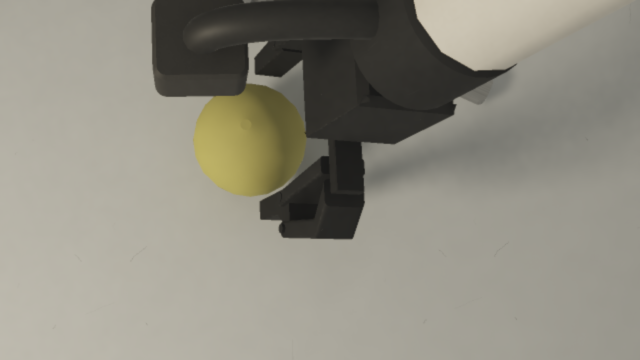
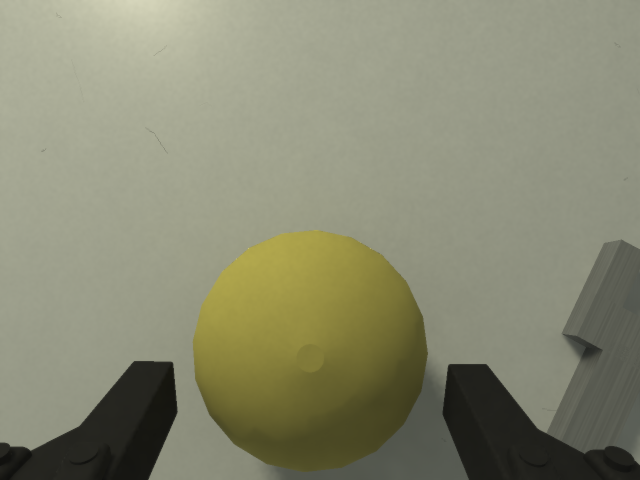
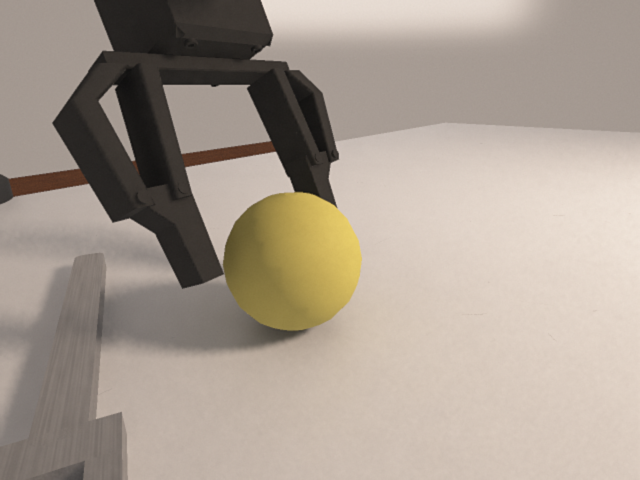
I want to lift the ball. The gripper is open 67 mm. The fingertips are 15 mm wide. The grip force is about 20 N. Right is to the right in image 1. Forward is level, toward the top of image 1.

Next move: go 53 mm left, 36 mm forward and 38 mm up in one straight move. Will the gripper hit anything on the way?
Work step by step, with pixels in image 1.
Path of the gripper's tip: [270, 137] to [159, 45]
Height above the table: 31 mm to 69 mm
After 12 mm, a finger hits the ball at [250, 187].
Answer: Yes.
